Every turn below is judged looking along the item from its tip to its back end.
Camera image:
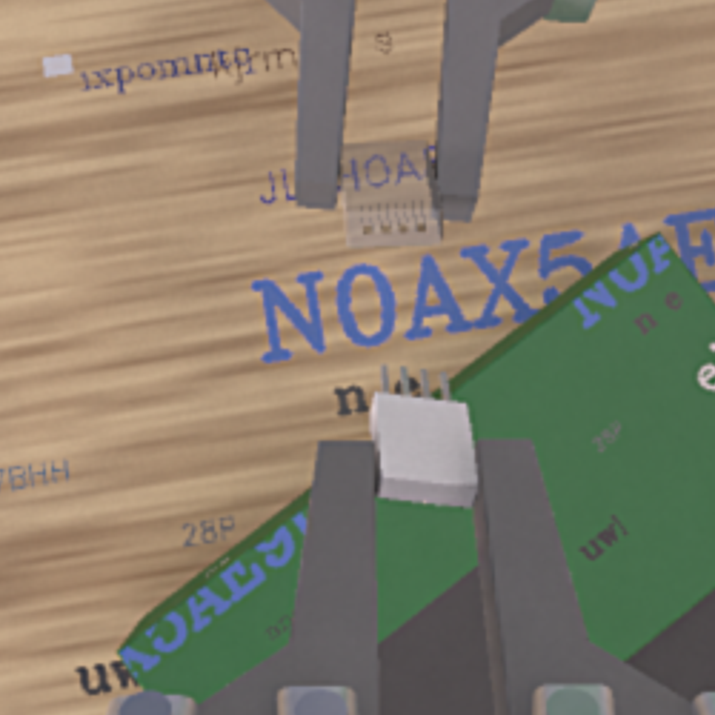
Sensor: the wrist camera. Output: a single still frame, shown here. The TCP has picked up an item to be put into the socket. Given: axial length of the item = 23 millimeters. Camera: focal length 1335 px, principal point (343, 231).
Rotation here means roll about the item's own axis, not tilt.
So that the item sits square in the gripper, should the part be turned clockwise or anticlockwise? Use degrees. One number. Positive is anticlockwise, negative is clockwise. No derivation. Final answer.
-11
